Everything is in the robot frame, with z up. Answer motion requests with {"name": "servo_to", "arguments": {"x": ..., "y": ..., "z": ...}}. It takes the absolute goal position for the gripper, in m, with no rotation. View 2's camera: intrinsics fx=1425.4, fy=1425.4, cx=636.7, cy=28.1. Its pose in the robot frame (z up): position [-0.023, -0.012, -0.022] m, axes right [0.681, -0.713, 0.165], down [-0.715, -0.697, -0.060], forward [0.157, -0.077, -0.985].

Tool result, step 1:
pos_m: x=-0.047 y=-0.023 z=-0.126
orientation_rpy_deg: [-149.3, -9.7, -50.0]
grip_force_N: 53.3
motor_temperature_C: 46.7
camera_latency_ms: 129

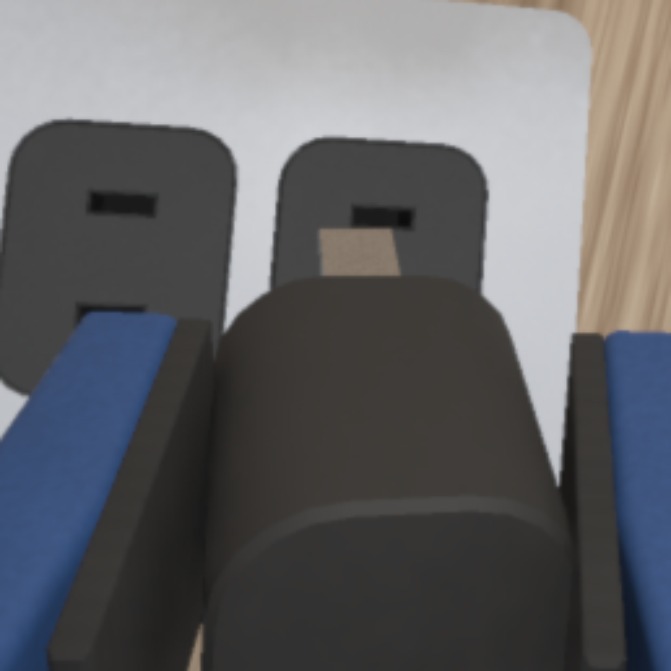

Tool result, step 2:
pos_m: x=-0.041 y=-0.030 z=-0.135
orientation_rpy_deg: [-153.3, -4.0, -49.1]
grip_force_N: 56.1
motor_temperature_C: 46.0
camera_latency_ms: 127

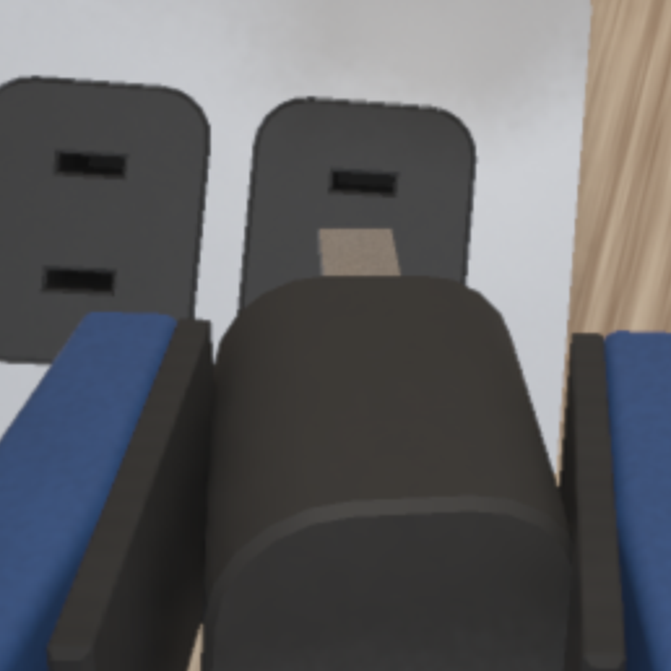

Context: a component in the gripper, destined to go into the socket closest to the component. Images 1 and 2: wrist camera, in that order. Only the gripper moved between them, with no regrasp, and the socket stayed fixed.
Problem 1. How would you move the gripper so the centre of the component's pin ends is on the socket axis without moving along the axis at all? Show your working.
Now at x=-0.041 y=-0.030 z=-0.135
Move by x=0.002 y=0.002 z=0.000
x: -0.041 + 0.002 = -0.039
y: -0.030 + 0.002 = -0.028
z: -0.135 + 0.000 = -0.135
Answer: {"name": "servo_to", "arguments": {"x": -0.039, "y": -0.028, "z": -0.135}}
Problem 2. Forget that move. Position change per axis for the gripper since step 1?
x=0.006 y=-0.007 z=-0.009
